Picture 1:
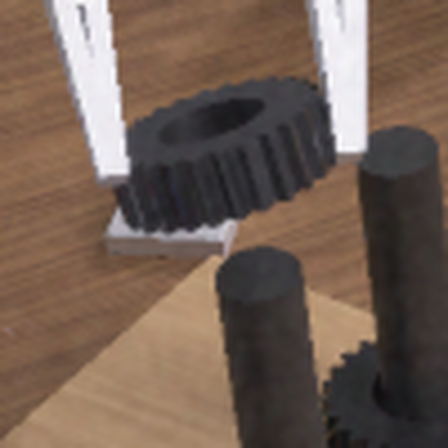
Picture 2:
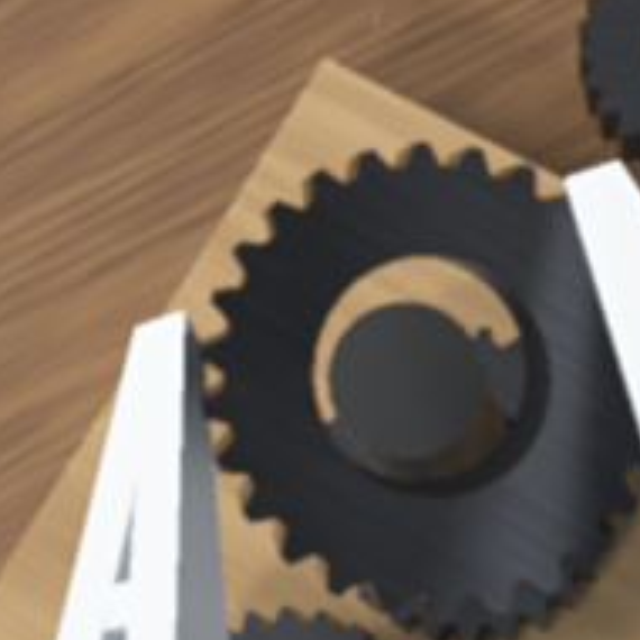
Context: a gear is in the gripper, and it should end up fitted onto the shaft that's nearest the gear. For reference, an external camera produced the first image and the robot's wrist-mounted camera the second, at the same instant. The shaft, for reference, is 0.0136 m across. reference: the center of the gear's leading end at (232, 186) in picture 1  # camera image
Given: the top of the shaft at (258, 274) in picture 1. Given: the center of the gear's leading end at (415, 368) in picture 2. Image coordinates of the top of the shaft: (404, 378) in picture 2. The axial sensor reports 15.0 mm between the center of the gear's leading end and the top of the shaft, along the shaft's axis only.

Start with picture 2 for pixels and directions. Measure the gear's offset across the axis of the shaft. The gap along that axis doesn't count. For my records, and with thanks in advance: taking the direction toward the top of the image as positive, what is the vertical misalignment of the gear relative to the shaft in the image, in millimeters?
-3 mm
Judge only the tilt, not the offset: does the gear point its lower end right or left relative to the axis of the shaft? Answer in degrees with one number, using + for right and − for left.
-12
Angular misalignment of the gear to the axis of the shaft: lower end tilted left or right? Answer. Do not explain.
Left
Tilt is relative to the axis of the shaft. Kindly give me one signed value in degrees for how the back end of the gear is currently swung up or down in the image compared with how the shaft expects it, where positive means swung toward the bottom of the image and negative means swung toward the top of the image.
+16°
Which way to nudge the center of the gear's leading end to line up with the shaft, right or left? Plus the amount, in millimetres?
2 mm left
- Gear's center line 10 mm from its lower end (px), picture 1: (212, 126)
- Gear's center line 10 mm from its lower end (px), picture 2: (431, 375)
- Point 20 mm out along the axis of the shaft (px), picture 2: (373, 321)
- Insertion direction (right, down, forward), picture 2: [0.24, 0.43, 0.87]
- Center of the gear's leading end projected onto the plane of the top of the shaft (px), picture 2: (435, 407)
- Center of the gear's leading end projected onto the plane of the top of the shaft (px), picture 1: (243, 264)
